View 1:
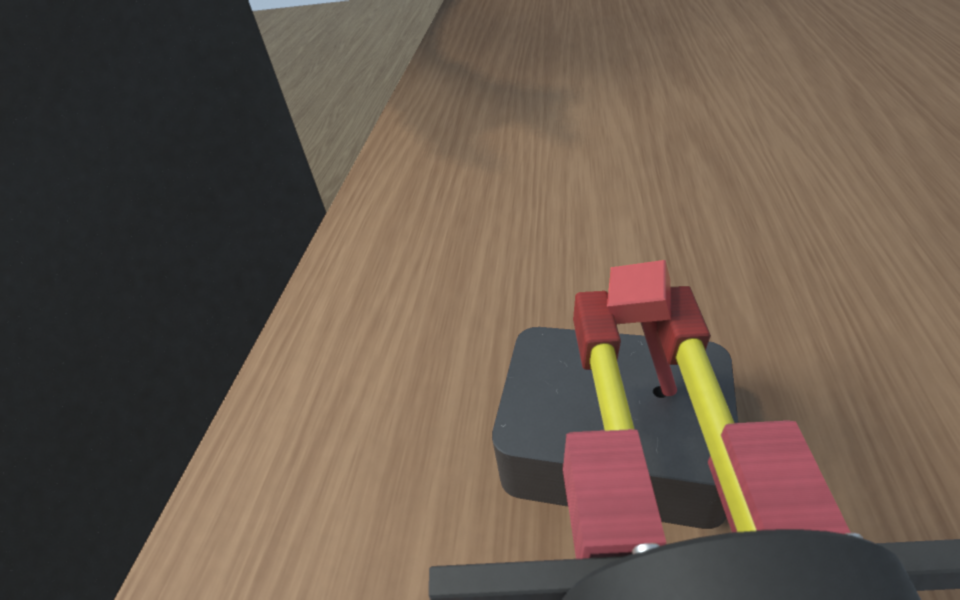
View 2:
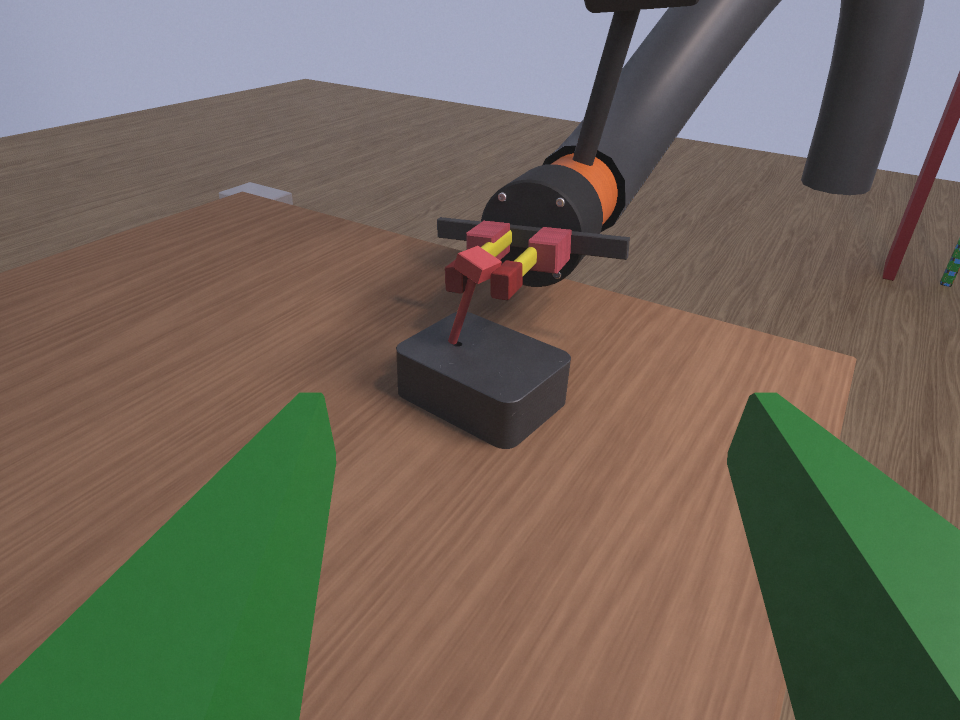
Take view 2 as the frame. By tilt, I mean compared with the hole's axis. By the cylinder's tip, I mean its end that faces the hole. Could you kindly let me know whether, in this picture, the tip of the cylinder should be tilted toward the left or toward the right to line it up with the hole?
The tip should be tilted toward the right.
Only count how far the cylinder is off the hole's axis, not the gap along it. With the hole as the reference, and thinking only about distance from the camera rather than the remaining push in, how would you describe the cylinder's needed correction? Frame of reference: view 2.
Closer to the camera
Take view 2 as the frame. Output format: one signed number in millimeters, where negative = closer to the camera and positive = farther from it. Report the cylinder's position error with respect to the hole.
1
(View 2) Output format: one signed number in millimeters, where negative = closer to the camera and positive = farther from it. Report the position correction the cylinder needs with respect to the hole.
-1
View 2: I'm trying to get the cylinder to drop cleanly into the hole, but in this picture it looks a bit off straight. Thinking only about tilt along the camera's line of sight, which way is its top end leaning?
Toward the camera
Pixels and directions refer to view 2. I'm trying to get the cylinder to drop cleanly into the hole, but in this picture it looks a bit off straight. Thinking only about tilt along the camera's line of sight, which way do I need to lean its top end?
Away from the camera
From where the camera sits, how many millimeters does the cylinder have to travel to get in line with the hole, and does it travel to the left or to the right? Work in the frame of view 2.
3 mm, to the right
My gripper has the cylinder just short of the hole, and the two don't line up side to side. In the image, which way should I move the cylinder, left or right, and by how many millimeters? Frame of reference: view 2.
Right, 3 mm
